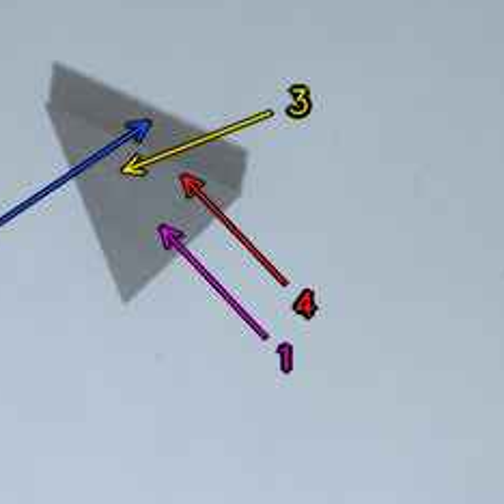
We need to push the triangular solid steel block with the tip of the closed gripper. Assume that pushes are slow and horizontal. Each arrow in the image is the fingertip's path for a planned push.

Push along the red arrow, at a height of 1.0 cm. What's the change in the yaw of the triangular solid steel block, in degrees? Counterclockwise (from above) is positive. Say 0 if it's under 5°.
29
